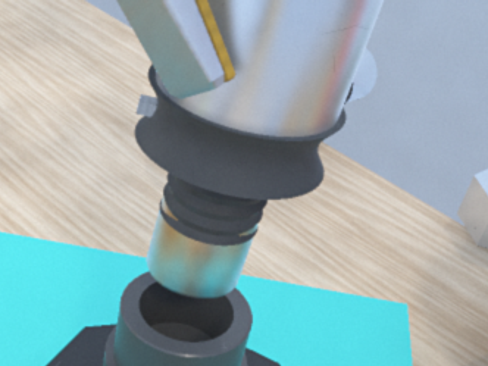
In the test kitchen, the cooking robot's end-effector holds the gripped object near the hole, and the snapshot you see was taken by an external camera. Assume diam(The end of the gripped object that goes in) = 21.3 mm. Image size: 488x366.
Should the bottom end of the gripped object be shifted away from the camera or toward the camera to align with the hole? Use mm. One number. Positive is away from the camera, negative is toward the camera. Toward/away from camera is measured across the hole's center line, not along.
-4.6

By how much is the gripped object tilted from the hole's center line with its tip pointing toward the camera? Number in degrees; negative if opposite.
+7

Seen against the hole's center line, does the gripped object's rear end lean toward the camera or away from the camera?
Away

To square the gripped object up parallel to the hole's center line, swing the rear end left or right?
Left

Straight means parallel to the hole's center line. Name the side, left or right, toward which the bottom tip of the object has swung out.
left

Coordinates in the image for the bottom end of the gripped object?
(191, 271)

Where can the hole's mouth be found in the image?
(186, 308)

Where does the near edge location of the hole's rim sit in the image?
(179, 340)

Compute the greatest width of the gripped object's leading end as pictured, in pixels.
89 px

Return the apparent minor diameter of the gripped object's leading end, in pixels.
48 px

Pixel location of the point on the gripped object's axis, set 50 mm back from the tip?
(256, 59)

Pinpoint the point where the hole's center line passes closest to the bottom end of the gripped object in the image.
(191, 285)

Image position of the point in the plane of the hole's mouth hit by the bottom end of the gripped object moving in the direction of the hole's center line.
(186, 295)

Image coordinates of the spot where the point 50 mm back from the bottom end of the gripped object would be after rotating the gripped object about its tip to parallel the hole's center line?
(234, 69)
